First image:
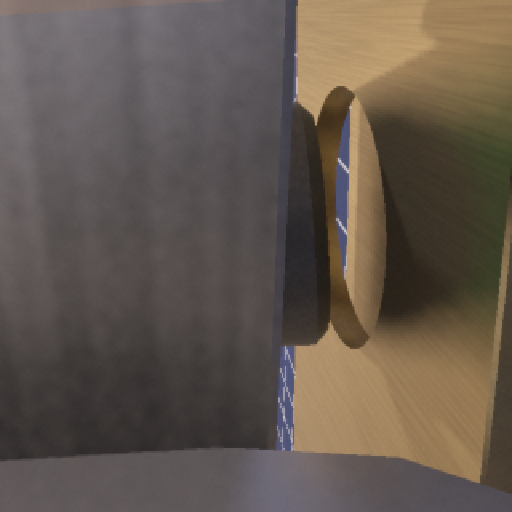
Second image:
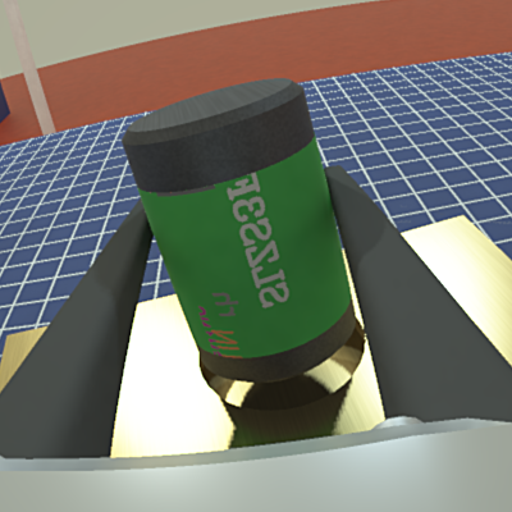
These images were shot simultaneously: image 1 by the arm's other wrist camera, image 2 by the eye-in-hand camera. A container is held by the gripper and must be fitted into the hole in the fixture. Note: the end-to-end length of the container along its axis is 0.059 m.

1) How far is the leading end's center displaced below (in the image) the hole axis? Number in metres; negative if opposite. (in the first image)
+0.0005
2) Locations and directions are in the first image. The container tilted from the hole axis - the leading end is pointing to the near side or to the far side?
near side
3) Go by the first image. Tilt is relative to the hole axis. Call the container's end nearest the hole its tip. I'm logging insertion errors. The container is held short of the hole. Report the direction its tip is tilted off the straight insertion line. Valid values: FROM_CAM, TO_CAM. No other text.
TO_CAM
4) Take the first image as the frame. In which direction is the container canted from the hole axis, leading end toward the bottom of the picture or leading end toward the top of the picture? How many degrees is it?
up, 1°
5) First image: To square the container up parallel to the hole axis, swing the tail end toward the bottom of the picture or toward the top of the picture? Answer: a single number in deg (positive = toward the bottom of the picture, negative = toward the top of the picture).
-1
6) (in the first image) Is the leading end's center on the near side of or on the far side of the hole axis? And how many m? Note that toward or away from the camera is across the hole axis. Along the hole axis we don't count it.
near side, 0.0007 m
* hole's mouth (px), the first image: (341, 218)
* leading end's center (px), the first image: (317, 222)
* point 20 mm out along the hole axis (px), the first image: (219, 226)
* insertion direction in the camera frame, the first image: [1.00, -0.06, -0.01]
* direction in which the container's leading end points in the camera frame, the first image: [0.98, -0.07, -0.18]
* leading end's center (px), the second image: (278, 336)
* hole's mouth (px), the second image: (280, 345)
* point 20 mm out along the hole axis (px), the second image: (268, 282)
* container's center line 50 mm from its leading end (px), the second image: (220, 142)
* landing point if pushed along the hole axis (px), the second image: (280, 347)
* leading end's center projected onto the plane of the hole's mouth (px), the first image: (342, 221)
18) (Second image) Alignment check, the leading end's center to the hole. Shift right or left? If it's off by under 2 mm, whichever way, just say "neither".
neither
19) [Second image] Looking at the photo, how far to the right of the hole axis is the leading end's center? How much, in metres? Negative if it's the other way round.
-0.0001
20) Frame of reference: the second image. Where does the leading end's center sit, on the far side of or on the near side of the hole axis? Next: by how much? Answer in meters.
near side, 0.0009 m
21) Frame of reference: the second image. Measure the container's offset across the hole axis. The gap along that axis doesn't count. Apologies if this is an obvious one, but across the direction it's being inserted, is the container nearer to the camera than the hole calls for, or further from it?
nearer
